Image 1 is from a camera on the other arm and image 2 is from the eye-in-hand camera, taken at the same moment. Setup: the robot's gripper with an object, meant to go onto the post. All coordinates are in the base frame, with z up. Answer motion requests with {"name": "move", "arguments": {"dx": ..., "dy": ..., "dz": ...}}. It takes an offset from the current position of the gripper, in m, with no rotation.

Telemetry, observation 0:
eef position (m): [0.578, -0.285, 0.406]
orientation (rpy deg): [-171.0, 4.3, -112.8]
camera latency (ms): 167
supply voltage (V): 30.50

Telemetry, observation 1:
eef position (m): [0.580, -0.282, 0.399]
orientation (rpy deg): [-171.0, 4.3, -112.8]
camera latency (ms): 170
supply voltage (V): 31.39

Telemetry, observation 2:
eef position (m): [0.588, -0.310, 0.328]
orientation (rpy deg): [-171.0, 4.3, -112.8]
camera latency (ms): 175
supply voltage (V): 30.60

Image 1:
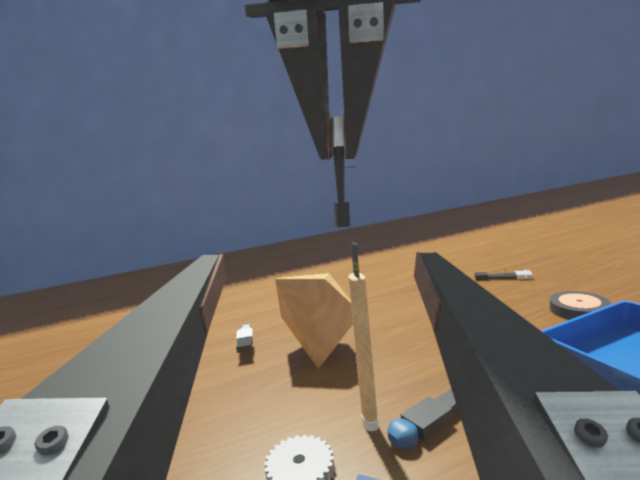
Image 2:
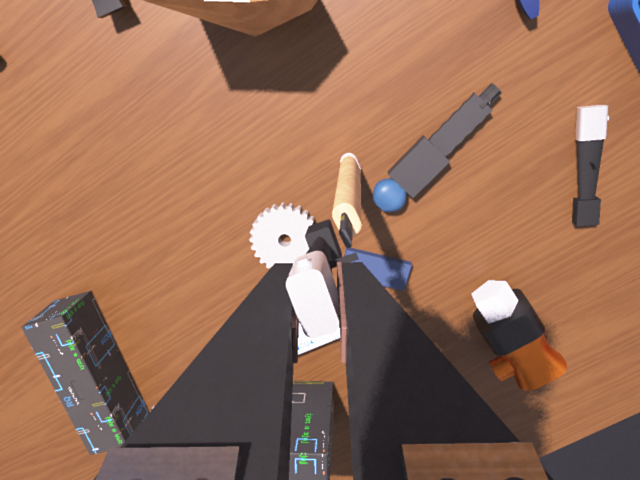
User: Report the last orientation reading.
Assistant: [-171.0, 4.3, -112.8]
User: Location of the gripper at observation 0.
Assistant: [0.578, -0.285, 0.406]
